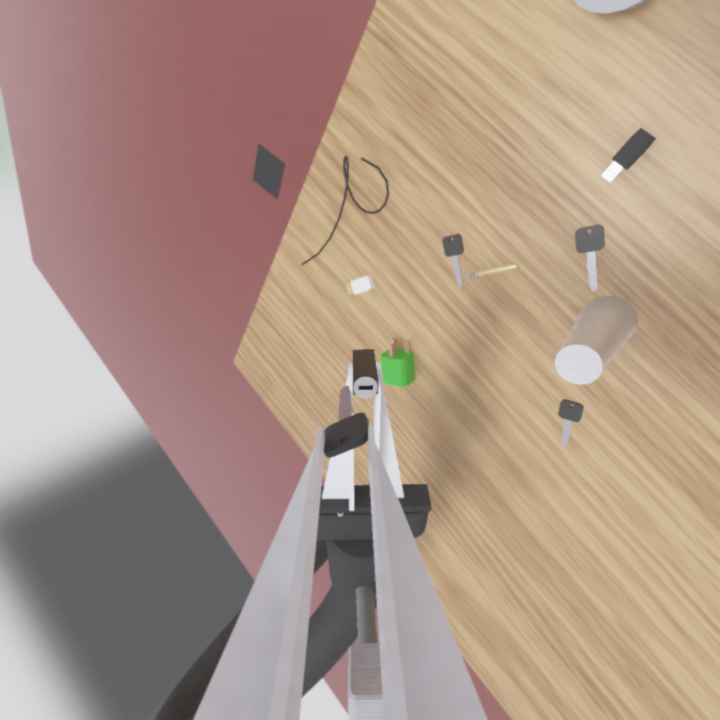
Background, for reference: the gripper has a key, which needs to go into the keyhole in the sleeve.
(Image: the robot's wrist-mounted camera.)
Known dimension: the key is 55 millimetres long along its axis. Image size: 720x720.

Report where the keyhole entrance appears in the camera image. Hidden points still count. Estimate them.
(365, 387)
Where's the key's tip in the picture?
(347, 387)
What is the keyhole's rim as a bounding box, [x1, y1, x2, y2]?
[358, 385, 372, 390]
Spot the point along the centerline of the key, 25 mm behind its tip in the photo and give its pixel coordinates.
(346, 411)
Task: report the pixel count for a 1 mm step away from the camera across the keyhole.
1.6
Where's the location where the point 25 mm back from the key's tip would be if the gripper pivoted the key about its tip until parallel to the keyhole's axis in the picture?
(346, 411)
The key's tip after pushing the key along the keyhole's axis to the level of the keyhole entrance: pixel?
(347, 386)
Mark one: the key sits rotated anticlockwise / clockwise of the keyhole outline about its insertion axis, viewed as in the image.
anticlockwise
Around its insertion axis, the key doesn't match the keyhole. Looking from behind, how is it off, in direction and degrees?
Counter-clockwise by 25.4°
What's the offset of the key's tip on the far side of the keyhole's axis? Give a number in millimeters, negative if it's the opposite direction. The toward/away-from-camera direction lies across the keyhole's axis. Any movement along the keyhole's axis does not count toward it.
-0.8
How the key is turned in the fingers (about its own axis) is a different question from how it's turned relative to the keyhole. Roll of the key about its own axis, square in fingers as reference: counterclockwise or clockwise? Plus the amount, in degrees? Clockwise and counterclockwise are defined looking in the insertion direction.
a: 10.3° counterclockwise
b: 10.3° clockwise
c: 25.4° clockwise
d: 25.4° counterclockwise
d
